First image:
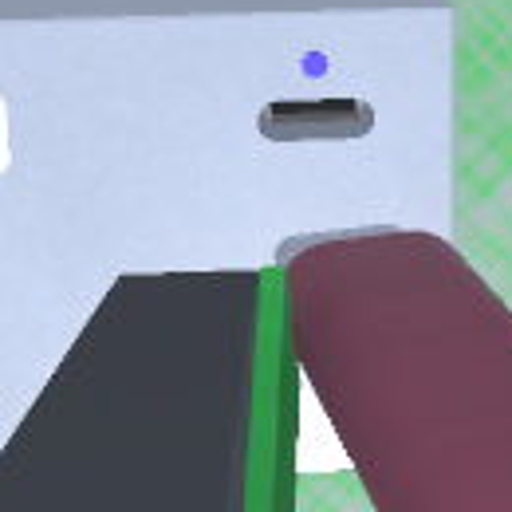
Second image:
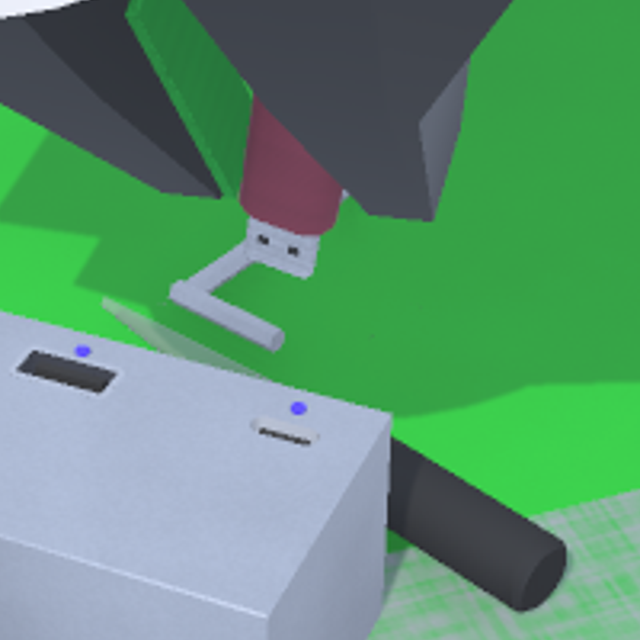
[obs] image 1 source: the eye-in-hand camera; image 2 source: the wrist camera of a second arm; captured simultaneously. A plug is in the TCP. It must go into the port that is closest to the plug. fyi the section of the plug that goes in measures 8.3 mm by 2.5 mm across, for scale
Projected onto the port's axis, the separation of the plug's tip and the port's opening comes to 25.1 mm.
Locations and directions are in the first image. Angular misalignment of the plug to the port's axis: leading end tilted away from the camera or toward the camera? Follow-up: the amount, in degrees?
Toward, 2°

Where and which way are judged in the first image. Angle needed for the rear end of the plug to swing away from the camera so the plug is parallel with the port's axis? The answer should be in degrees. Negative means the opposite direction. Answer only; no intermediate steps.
-2

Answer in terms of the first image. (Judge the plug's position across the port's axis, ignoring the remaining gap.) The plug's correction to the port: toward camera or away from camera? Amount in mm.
Toward camera, 1.5 mm.

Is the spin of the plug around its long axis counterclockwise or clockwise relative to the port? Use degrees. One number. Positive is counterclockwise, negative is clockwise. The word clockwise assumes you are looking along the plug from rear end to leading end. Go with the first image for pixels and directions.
1

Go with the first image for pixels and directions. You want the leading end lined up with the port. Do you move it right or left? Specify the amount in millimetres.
Right, 0.3 mm

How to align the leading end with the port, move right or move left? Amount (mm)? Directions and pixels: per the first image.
Right, 0.3 mm

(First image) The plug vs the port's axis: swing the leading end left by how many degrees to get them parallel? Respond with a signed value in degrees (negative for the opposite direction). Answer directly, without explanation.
-9

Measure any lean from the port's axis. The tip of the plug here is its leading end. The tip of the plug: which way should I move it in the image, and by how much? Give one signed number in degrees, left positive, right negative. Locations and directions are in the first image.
-9°
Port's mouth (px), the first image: (316, 119)
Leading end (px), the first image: (339, 247)
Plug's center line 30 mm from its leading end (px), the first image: (499, 473)
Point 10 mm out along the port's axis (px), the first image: (324, 156)
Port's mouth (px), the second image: (284, 430)
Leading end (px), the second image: (278, 263)
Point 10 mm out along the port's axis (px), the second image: (284, 364)
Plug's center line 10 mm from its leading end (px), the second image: (291, 189)
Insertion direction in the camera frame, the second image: [0.01, 0.70, 0.72]
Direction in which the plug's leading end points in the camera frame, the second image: [-0.13, 0.64, 0.76]
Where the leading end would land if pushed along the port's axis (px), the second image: (279, 438)
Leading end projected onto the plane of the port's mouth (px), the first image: (316, 138)
